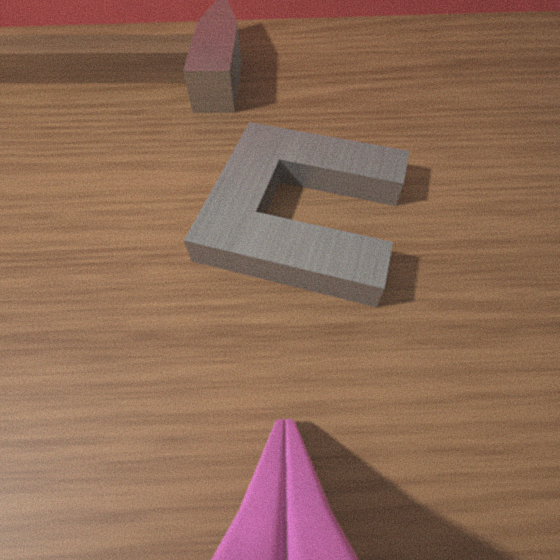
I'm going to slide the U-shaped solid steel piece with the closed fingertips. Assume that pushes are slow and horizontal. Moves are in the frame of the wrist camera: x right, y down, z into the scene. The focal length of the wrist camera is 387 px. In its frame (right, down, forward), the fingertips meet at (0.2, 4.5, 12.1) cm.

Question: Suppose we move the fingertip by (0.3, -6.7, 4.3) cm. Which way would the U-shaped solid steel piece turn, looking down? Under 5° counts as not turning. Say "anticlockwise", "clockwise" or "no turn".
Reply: no turn

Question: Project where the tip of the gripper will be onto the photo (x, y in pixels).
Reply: (290, 227)

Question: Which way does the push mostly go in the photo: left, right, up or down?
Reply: up

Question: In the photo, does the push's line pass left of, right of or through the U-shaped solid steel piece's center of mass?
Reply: Through it
